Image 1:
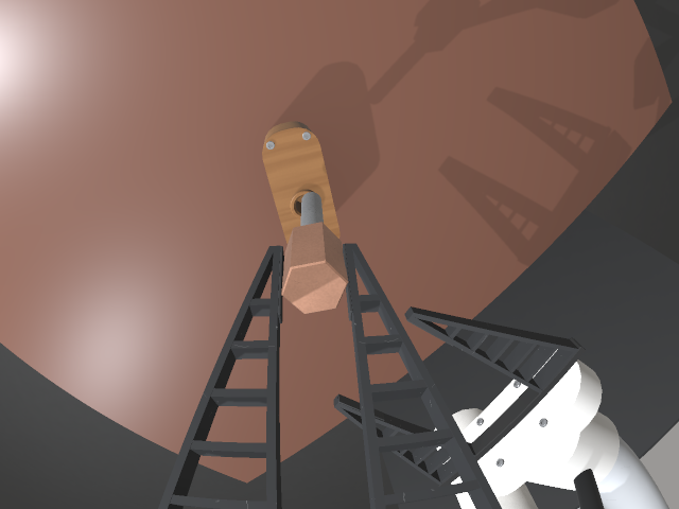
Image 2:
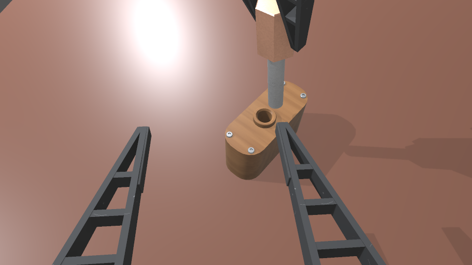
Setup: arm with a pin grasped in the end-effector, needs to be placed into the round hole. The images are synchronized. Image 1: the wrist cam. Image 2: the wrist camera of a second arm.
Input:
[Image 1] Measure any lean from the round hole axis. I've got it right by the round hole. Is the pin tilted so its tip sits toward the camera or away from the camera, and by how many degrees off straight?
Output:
Tip toward the camera, 3°
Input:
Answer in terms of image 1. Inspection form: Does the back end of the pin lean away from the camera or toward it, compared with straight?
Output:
The back end leans 3° away from the camera.
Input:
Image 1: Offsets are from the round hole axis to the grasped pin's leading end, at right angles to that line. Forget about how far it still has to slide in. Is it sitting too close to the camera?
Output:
Yes
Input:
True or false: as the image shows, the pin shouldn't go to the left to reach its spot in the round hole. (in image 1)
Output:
False
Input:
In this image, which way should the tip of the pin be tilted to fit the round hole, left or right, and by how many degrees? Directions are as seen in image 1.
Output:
Left, 6 degrees
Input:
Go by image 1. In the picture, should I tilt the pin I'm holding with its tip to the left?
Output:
Yes
